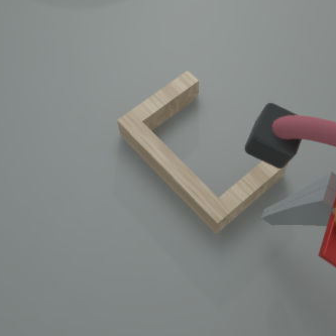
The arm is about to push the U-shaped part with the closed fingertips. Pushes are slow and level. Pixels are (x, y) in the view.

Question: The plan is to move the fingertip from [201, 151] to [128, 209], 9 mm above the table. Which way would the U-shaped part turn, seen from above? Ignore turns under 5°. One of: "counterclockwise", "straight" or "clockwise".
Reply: straight
